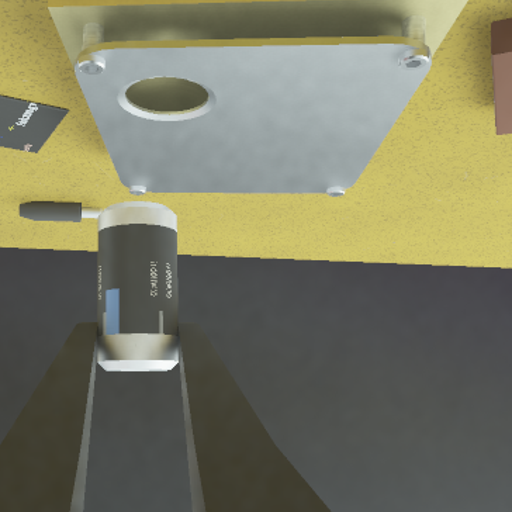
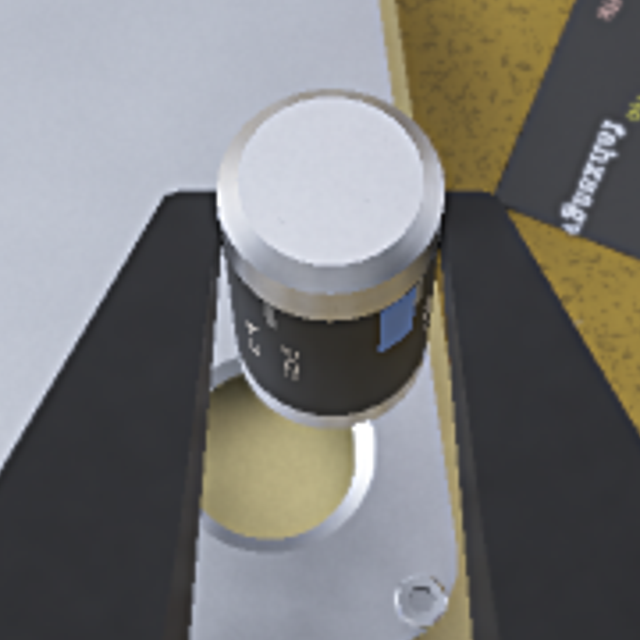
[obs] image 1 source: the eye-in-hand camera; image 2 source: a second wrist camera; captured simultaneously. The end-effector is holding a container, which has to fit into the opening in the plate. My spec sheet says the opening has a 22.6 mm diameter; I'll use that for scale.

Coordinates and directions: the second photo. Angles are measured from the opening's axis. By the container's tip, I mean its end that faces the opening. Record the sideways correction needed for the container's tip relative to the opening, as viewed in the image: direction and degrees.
Left, 3°

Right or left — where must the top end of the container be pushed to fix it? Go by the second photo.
It must be pushed to the right.

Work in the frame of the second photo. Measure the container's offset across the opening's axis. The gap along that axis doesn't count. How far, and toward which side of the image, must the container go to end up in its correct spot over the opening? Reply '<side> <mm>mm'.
left 6.4mm

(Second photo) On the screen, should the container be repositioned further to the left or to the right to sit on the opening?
It should be repositioned further to the left.

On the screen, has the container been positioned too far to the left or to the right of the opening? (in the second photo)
It has been positioned too far to the right.

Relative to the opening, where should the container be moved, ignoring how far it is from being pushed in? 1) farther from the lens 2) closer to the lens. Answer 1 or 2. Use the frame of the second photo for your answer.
2

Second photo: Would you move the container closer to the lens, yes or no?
Yes

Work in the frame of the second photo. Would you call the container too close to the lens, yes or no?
No
